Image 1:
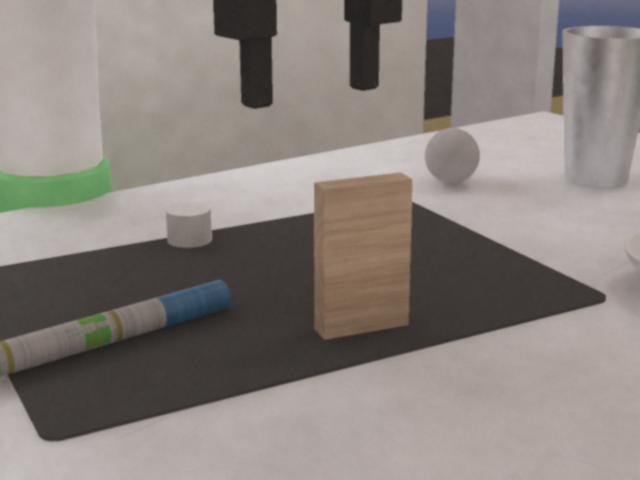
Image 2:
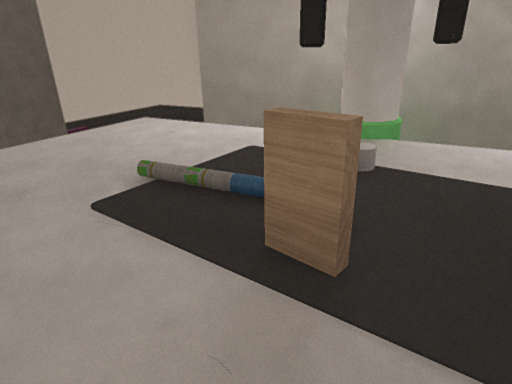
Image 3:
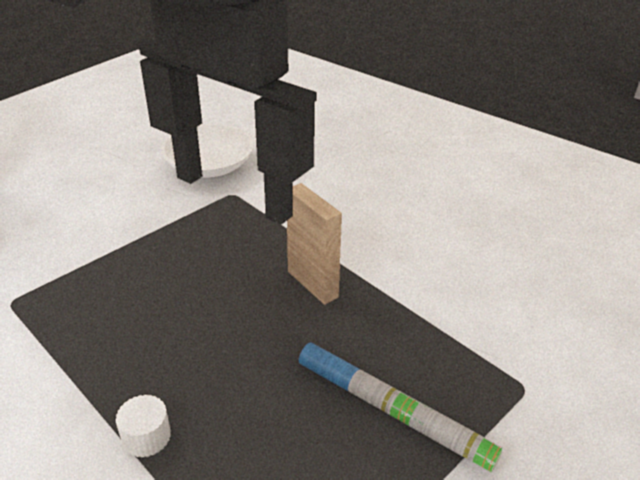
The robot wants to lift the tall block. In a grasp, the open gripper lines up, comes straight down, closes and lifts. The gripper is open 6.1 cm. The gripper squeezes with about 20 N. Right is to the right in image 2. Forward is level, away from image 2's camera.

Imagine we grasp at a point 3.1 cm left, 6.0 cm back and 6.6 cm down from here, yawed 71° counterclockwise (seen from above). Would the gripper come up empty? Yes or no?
No
